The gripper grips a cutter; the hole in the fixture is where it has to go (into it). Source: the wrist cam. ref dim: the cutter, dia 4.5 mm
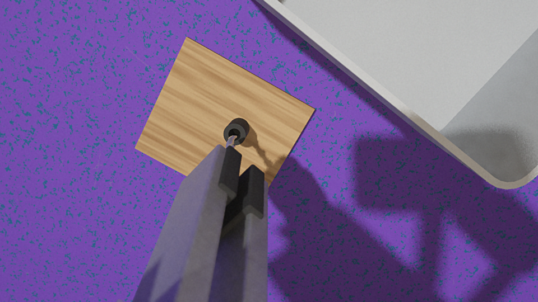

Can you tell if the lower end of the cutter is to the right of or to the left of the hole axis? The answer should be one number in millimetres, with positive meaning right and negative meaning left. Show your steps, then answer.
Leading end at [232, 137], hole at [234, 134]
Gap along the axis ≈ 11.5 mm
Pushed straight in, it lands at [236, 132]
Its miss has a component of 2.1 px right
Scale that way ≈ 2.0 px/mm
Offset = 2.1 / 2.0 = 1.0 mm
Final answer: 1.0

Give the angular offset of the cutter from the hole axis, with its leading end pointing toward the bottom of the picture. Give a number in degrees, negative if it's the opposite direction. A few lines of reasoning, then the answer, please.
Leading end at [232, 137]
10 mm back along its center line: [230, 146]
If it were straight, that would be at [228, 142]
The difference has a component of 3.8 px toward the bottom of the picture
At about 2.19 px/mm, that's 3.8 / 2.19 = 1.7 mm
Its back end leans asin(1.7 / 10) = 10° that way, so its leading end points toward the top of the picture
Final answer: -10

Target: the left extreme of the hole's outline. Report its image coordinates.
[228, 134]

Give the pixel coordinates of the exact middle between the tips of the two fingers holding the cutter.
[225, 181]

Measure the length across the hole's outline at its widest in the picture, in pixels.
12 px

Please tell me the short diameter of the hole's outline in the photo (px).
11 px

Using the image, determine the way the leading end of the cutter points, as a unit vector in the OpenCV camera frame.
[0.00, -0.42, 0.91]

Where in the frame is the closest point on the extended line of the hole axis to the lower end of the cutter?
[230, 140]

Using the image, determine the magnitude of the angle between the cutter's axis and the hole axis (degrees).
11°
